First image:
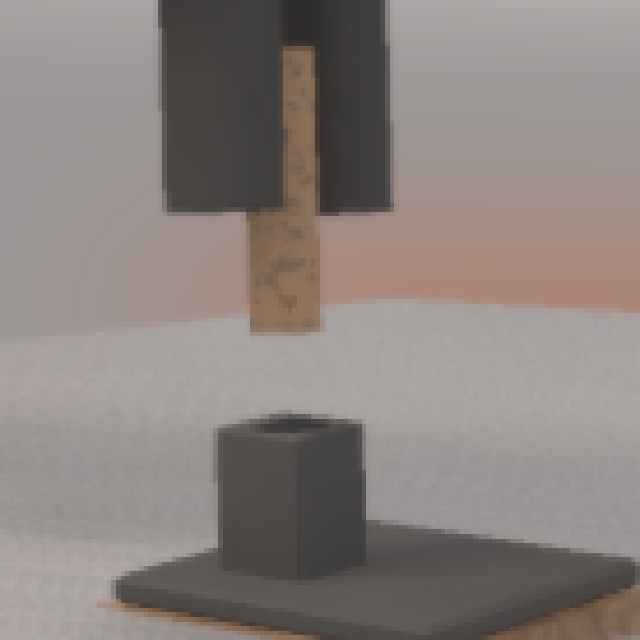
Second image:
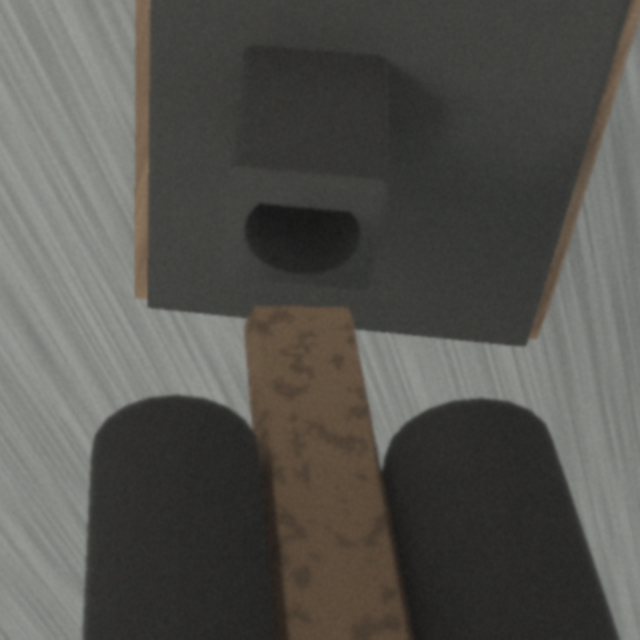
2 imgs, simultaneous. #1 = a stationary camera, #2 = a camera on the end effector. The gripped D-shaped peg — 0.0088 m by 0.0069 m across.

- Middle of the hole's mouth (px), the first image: (289, 424)
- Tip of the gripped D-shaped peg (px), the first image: (285, 333)
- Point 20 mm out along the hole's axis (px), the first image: (283, 263)
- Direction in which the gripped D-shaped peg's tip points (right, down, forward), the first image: [0.03, 1.00, -0.01]
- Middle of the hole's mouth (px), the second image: (302, 233)
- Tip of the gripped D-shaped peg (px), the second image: (298, 330)
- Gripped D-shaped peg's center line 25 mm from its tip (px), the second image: (335, 597)
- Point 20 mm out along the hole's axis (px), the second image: (290, 419)
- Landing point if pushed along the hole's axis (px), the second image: (304, 231)
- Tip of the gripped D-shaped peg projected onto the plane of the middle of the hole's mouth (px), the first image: (288, 424)
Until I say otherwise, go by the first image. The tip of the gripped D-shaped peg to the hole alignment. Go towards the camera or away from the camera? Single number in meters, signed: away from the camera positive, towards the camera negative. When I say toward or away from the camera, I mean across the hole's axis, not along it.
0.000
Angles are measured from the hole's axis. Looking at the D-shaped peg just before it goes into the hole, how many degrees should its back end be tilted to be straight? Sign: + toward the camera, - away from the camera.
+9°
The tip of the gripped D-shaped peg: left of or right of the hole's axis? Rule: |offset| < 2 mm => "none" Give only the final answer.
none
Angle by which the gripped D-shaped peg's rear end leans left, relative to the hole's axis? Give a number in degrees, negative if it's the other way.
0
